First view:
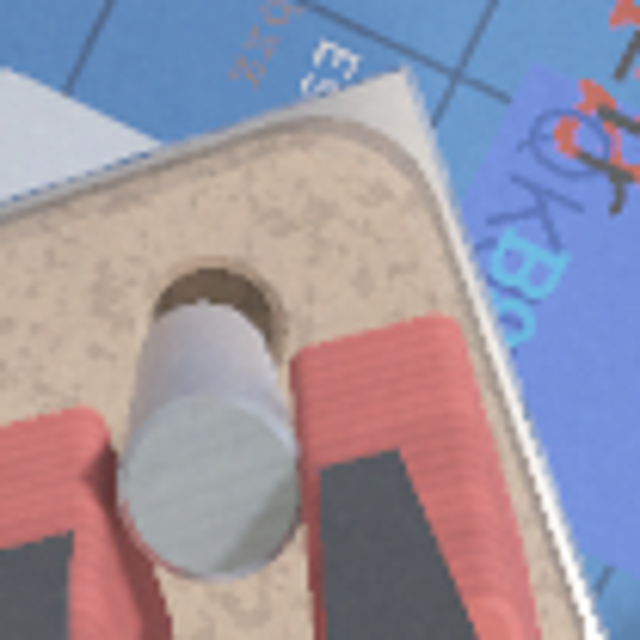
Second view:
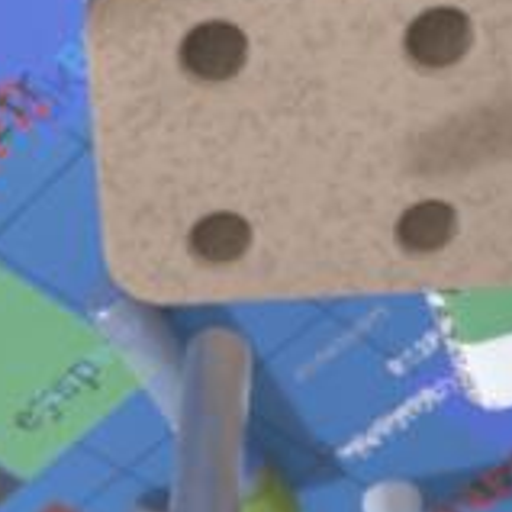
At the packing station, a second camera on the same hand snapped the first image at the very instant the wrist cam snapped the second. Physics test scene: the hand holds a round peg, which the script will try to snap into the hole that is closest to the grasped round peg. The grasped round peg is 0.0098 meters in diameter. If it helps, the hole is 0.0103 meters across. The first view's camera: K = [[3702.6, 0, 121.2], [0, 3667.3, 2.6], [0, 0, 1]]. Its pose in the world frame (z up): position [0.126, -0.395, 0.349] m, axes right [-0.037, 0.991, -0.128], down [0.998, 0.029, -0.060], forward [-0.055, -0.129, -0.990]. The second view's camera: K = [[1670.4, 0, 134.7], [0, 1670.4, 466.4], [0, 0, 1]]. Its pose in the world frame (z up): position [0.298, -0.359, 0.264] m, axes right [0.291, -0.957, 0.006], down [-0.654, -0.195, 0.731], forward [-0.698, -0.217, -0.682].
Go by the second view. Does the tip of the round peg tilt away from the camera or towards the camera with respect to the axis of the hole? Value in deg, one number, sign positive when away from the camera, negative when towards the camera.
-1
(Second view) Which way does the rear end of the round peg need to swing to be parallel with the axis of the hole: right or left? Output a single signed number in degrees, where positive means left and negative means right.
-5
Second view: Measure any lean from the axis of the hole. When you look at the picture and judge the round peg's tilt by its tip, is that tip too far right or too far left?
The tip is too far right.
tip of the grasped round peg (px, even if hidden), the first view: [203, 368]
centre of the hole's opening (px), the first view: [210, 331]
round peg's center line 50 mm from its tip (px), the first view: [208, 432]
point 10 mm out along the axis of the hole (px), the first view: [201, 346]
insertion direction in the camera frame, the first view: [0.10, -0.02, 0.99]
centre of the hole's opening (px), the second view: [223, 241]
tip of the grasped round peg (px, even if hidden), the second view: [219, 352]
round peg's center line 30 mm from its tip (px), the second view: [206, 489]
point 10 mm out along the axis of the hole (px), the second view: [225, 276]
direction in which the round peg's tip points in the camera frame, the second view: [0.09, -0.68, 0.72]
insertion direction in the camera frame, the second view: [0.00, -0.67, 0.74]
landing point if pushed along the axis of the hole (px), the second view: [212, 241]
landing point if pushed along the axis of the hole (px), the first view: [231, 324]
